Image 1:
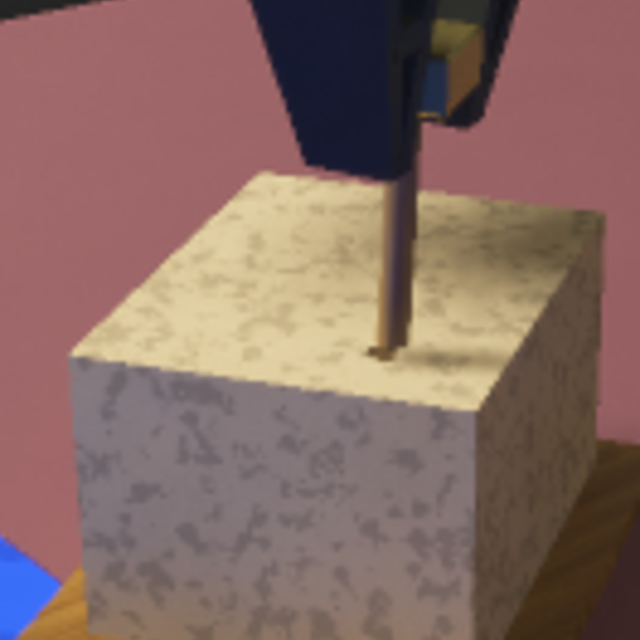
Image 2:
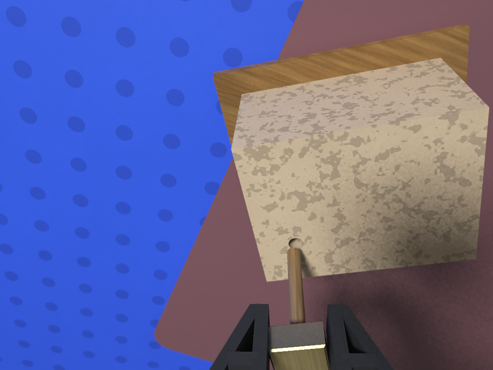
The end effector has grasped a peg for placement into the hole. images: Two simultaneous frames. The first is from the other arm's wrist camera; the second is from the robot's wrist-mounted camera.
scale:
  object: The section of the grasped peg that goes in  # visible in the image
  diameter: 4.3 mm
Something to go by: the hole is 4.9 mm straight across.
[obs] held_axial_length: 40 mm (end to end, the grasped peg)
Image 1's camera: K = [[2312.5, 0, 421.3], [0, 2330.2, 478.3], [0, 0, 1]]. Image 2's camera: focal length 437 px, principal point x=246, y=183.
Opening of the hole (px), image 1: x=385, y=352
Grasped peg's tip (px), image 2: x=293, y=251
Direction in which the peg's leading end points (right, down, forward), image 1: [-0.05, 0.88, 0.47]
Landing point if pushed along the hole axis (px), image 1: x=392, y=357
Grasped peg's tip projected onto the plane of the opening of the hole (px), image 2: x=293, y=247
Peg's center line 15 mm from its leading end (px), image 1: x=398, y=230
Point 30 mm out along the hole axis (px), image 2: x=299, y=318
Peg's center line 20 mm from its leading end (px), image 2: x=296, y=301
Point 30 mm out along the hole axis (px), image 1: x=384, y=124
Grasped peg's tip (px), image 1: x=392, y=342
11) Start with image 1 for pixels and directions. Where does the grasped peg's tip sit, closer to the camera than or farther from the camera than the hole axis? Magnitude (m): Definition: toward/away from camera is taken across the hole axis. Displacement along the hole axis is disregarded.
0.0014 m closer
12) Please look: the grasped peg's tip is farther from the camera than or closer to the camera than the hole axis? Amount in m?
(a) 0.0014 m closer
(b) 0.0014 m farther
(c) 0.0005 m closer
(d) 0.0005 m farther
a
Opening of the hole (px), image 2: x=295, y=243
